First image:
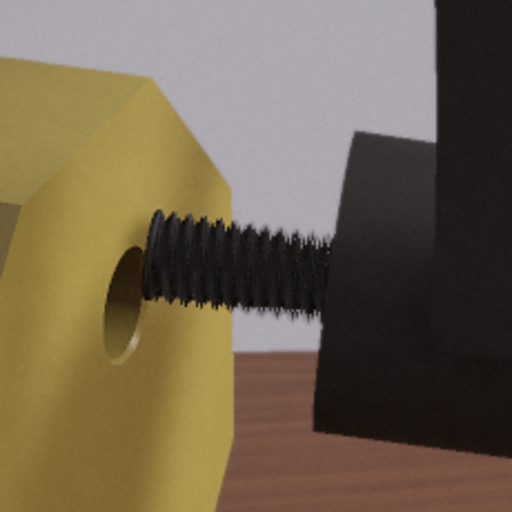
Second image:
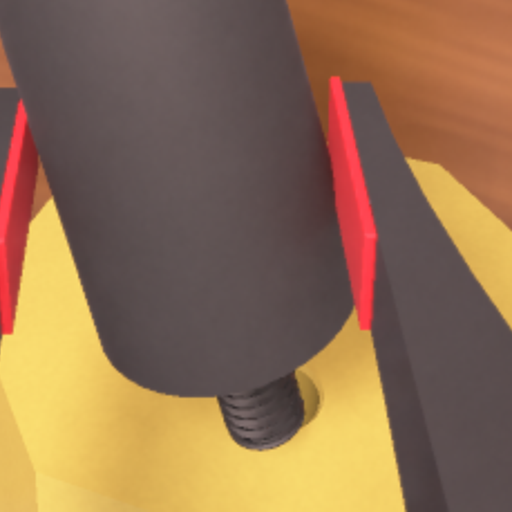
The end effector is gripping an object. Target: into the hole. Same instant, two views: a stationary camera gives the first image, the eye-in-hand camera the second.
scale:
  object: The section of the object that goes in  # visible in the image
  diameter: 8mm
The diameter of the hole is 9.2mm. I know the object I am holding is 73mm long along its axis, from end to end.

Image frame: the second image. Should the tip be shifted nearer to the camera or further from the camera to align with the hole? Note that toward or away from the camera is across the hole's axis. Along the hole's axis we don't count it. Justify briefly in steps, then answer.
The second image: tip at (266,419), hole at (273,392)
The first image: tip at (149,254), hole at (126,305)
Let g be the gap along the axis, d the offset away from the second image's camera, and s the offset to the right in the second image
s ≈ -0.7 mm
In the second image it looks -2.4 mm out along the axis: 0.72 g + 0.69 d = -2.4
In the first image it looks -4.5 mm across the axis (down is positive): 1.0 d + 0.04 s = -4.5
Solving: g = 1.0 mm, d = -4.5 mm
Final answer: Further
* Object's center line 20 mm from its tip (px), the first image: (390,288)
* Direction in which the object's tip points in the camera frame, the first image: [-0.98, -0.13, 0.18]
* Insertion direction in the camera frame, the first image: [-0.90, -0.14, 0.41]
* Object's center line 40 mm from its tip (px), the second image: (158,62)
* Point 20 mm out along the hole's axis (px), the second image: (275,223)
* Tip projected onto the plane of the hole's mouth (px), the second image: (266,427)
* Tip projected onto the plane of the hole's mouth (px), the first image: (138,252)
